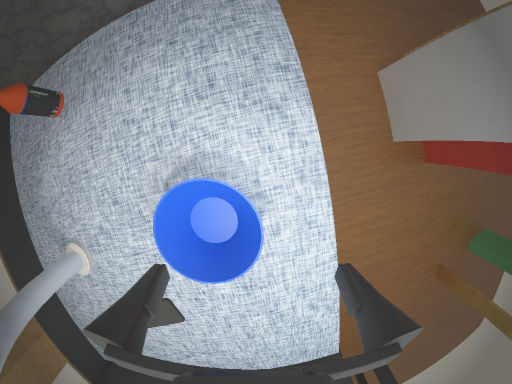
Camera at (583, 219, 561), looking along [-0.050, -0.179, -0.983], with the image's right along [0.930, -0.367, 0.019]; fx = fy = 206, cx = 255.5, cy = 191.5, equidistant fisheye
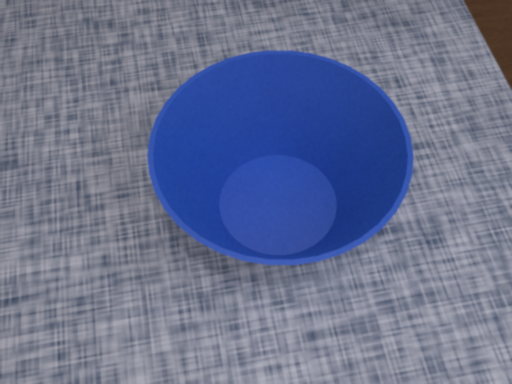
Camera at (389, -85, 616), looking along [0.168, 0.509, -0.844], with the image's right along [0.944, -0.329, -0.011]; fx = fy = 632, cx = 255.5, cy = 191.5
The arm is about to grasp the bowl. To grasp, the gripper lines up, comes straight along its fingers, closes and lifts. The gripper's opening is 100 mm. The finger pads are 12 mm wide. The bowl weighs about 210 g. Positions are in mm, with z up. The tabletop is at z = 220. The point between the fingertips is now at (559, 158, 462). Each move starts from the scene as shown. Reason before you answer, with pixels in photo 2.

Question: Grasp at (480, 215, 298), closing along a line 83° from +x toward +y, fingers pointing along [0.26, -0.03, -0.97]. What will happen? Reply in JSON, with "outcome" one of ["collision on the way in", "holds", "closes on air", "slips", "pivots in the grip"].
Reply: Open fingertips: (229, 5) and (258, 109)
Their height above the table: 78 mm
Way in: clear.
Between the pads: nothing. They close 4 mm short of it.
Answer: {"outcome": "closes on air"}

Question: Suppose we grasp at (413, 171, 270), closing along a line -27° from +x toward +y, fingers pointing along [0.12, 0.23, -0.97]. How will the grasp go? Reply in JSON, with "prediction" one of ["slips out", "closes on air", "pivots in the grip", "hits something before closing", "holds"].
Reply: Open fingertips: (97, 147) and (243, 161)
Their height above the table: 50 mm
Way in: clear.
The fingers overlap it by 25 mm from their tips.
Width at the pads: 15 mm
Once gripped, the pads press on it about 15° from head-on.
Weight: about 210 g
Center of mass: (278, 181)
That's more twist than the pads can resist.
Answer: {"prediction": "pivots in the grip"}
